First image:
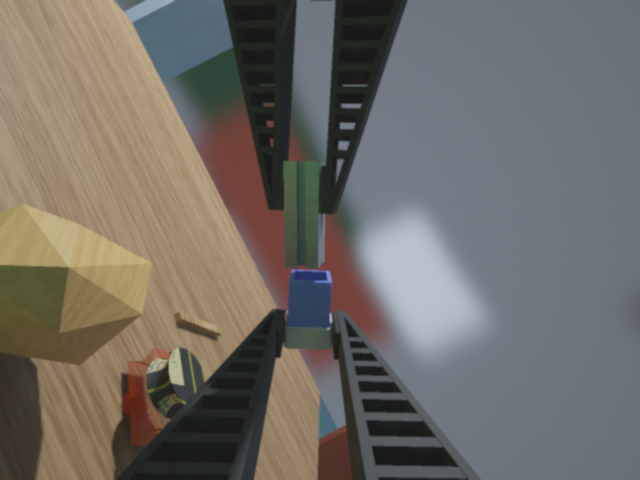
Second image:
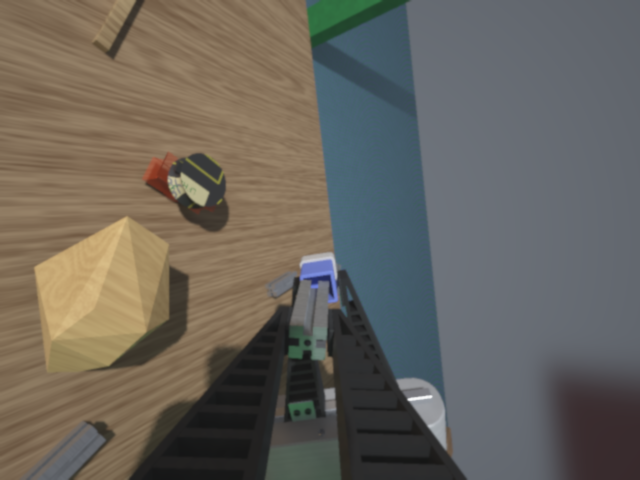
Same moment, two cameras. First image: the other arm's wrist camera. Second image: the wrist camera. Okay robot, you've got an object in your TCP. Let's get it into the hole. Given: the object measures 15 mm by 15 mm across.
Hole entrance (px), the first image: (310, 275)
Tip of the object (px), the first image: (305, 263)
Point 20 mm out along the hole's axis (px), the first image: (312, 232)
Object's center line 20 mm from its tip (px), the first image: (305, 220)
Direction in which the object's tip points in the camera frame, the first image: [-0.01, 0.98, 0.18]
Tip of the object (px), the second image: (314, 293)
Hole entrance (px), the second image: (318, 289)
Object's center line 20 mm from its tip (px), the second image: (311, 311)
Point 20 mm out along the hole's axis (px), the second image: (318, 305)
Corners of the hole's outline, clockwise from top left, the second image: (302, 278), (330, 274), (334, 299), (307, 303)
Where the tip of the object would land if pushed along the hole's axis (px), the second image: (314, 289)
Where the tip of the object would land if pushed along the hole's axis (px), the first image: (305, 275)
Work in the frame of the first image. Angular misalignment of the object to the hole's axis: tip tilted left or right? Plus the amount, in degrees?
2 degrees right
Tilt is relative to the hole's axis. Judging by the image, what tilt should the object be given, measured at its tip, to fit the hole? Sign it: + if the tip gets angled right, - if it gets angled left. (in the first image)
-2°
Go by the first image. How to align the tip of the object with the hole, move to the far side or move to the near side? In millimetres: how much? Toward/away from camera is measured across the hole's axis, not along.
0.2 mm to the near side
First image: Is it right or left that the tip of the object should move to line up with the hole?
Right
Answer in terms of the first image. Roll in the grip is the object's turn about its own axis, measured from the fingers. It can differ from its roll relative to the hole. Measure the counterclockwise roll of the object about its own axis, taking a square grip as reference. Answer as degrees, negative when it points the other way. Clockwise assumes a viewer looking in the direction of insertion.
0
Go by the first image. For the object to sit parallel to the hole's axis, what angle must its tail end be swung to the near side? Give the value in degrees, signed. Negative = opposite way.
-1
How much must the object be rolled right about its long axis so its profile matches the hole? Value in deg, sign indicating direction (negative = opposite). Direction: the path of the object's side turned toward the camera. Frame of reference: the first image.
12
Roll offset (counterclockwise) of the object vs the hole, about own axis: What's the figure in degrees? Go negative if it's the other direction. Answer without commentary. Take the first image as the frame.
-12
